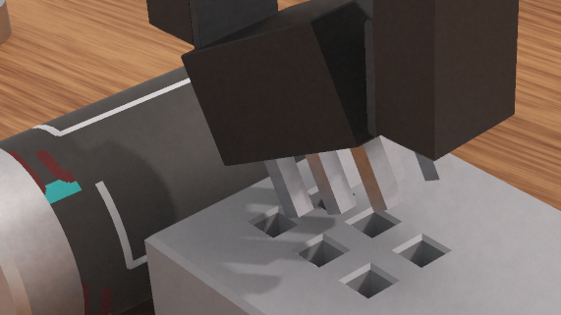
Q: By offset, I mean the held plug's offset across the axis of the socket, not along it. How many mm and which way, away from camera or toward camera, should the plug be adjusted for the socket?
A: 0.8 mm away from the camera.
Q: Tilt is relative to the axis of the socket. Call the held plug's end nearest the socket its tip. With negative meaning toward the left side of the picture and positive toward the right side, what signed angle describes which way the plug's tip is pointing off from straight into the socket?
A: +18°
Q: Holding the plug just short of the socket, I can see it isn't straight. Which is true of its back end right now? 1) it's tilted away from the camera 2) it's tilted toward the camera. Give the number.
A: 1
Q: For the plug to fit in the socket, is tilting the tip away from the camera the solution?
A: Yes
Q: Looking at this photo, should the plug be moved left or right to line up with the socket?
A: It should be moved left.
